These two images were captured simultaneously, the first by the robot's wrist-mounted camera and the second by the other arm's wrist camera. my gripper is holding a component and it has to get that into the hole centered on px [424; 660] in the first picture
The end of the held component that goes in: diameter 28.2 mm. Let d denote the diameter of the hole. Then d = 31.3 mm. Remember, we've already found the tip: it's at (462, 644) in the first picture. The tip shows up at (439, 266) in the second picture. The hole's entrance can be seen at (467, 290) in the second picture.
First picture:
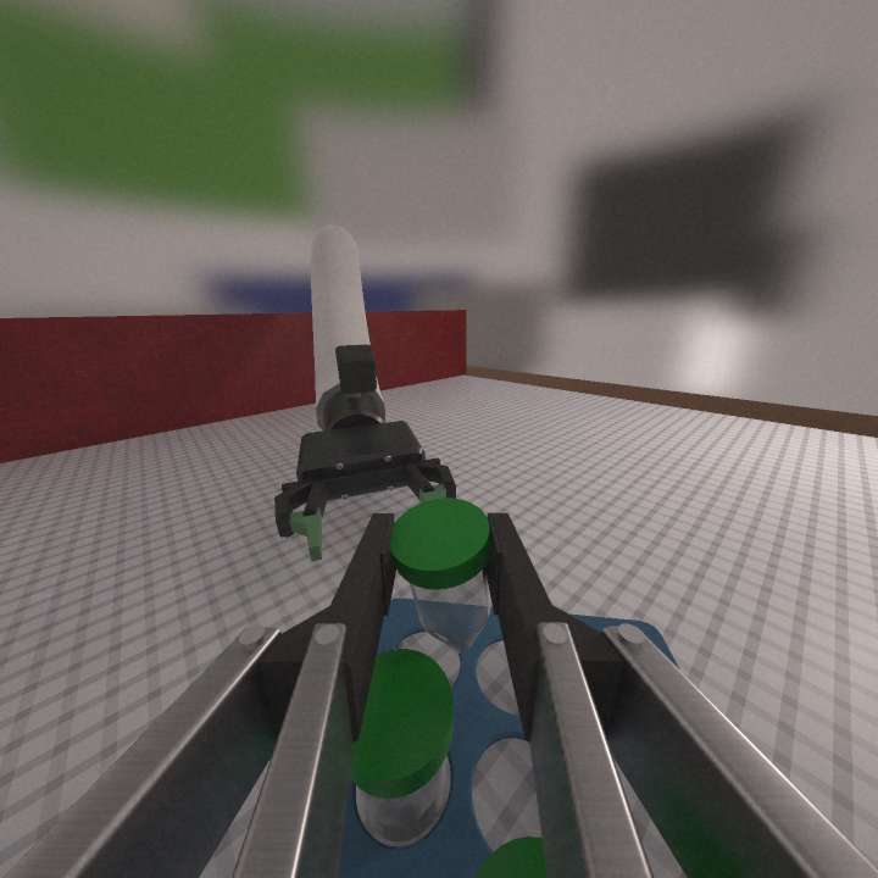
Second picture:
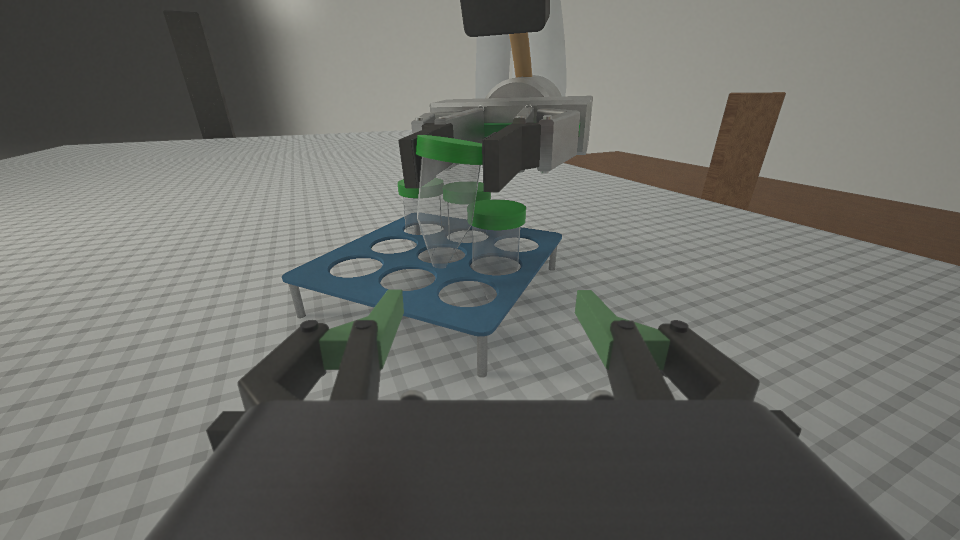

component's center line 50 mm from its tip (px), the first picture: (444, 558)
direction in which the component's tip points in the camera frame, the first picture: [0.15, 0.88, 0.44]
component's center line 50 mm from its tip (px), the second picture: (450, 170)
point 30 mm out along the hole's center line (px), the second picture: (466, 237)
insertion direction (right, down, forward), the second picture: [0.00, 0.90, 0.44]
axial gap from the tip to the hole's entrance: 12 mm
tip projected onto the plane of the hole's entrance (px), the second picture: (440, 285)
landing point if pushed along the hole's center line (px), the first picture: (462, 663)
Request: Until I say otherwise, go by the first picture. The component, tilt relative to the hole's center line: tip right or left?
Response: right
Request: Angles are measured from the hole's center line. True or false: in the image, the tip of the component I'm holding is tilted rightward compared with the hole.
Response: True
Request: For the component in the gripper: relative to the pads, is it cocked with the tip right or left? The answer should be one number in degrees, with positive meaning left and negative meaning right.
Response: -9
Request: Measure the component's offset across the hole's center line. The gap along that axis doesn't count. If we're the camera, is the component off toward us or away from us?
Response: toward us
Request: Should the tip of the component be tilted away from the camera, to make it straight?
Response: No
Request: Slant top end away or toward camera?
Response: away
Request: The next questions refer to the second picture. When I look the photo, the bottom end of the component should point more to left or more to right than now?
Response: right
